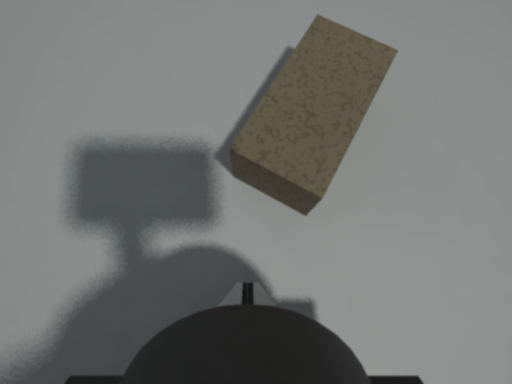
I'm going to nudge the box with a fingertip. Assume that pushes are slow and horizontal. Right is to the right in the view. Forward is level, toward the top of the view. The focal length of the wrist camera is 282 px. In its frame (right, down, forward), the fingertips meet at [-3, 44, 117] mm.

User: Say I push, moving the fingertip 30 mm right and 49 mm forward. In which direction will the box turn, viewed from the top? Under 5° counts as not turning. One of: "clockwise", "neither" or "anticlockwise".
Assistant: anticlockwise

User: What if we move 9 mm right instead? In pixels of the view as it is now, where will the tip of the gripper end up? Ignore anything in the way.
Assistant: [268, 298]
